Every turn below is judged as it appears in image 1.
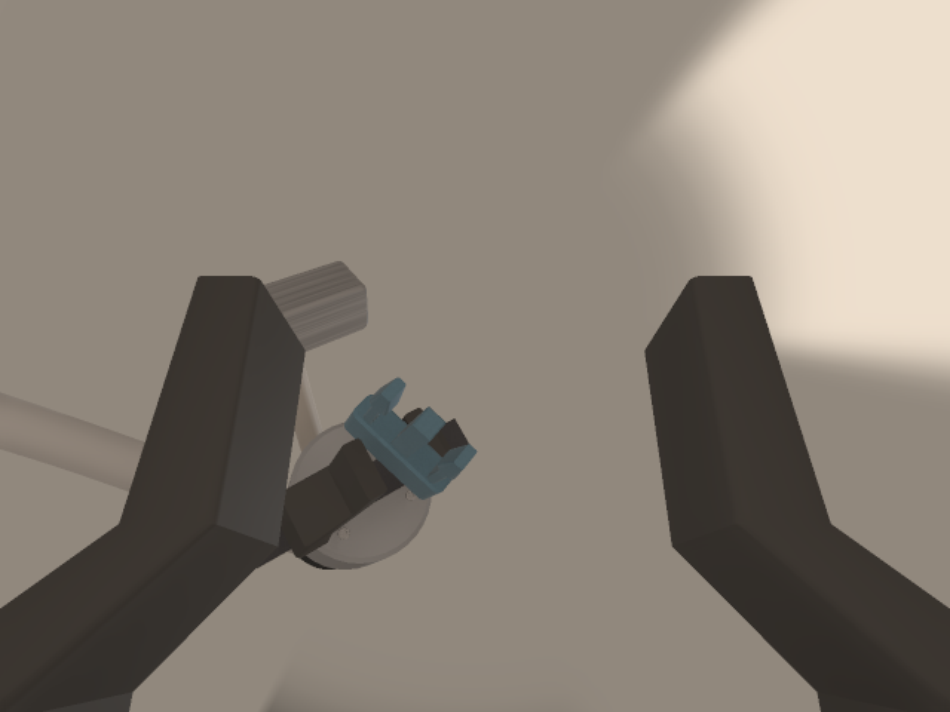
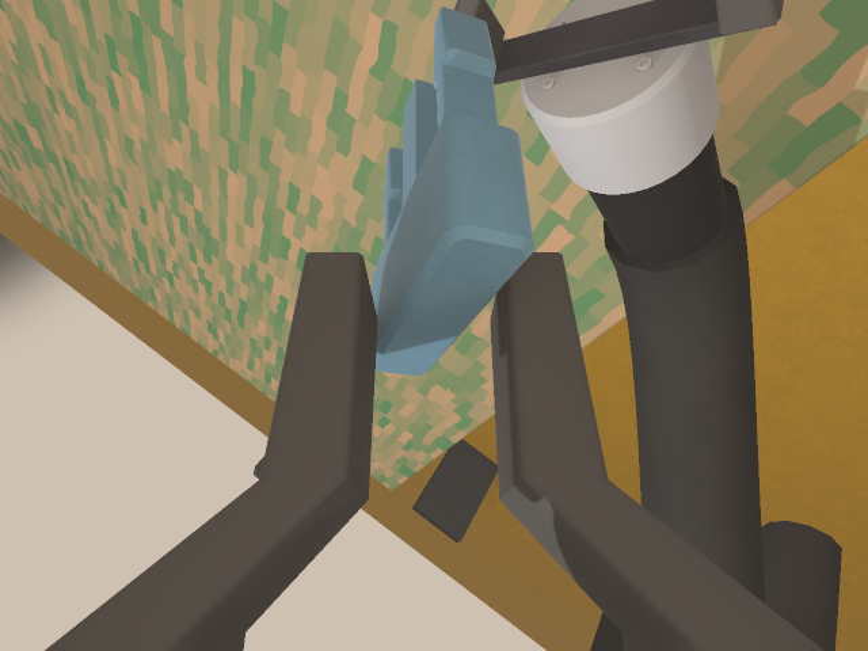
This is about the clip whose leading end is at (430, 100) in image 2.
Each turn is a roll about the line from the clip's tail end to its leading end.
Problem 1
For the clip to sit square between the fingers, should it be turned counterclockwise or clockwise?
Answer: Clockwise

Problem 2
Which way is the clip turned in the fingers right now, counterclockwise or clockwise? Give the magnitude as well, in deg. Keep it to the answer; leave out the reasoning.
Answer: Counterclockwise, 20 degrees
